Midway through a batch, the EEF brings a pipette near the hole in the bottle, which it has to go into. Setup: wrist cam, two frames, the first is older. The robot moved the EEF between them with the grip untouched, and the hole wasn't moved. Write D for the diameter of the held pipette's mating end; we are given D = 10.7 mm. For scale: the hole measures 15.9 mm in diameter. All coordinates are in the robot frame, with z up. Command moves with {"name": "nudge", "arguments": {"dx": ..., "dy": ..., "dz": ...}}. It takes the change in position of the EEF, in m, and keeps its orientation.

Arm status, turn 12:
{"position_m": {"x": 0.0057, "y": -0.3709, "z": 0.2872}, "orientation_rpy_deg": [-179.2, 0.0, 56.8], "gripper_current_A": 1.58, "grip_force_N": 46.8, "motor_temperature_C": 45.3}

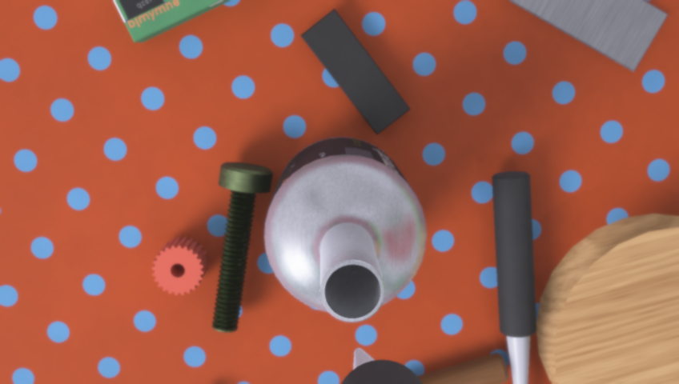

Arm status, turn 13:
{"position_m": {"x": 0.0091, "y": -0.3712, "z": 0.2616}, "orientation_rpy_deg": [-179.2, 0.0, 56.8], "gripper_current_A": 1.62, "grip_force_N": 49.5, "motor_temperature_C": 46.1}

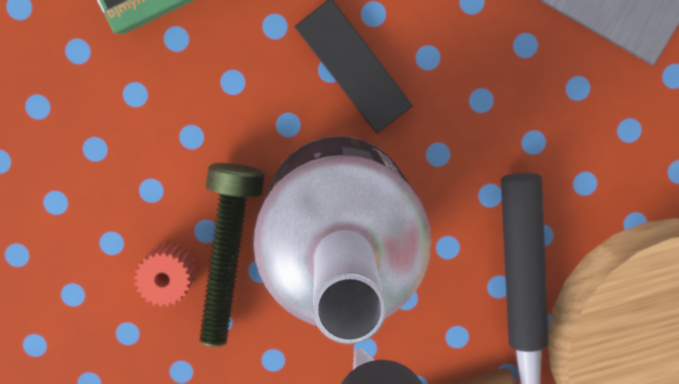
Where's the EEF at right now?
{"x": 0.0091, "y": -0.3712, "z": 0.2616}

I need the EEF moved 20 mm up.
{"name": "nudge", "arguments": {"dx": 0.0000, "dy": 0.0000, "dz": 0.0200}}
